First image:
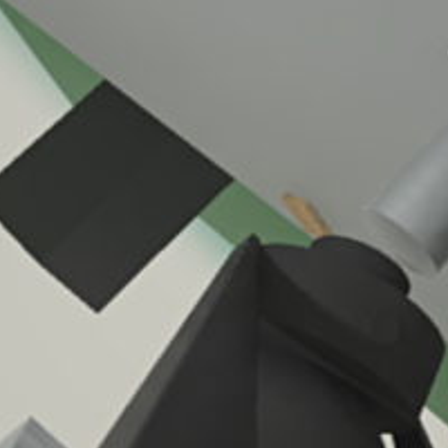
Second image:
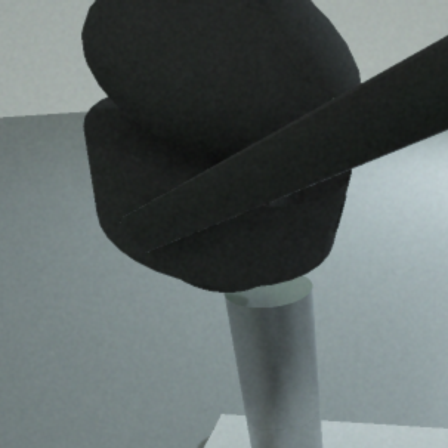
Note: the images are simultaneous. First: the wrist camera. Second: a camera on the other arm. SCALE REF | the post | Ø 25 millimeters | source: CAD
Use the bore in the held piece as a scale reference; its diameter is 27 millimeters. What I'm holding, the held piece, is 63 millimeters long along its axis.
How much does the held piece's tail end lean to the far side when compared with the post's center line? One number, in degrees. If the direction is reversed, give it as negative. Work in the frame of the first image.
-13
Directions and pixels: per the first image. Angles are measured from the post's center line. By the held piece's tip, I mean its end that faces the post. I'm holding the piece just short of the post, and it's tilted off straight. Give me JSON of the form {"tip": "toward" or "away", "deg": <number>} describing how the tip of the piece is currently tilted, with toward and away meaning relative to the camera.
{"tip": "away", "deg": 13}
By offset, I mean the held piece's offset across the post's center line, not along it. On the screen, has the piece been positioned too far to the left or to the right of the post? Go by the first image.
It has been positioned too far to the left.
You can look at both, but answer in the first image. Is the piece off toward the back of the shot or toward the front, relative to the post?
Toward the back
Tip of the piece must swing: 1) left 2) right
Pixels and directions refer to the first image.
2
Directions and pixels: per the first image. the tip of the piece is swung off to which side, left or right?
left
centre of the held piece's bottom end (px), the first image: x=359, y=267
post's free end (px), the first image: x=397, y=243
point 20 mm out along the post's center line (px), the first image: x=345, y=299
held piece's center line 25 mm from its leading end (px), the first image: x=321, y=347
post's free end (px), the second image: x=268, y=287
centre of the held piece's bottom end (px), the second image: x=221, y=258
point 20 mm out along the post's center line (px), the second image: x=260, y=217
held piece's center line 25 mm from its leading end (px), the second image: x=226, y=172
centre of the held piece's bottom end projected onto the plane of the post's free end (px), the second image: x=226, y=287
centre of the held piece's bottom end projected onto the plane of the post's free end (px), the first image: x=380, y=245
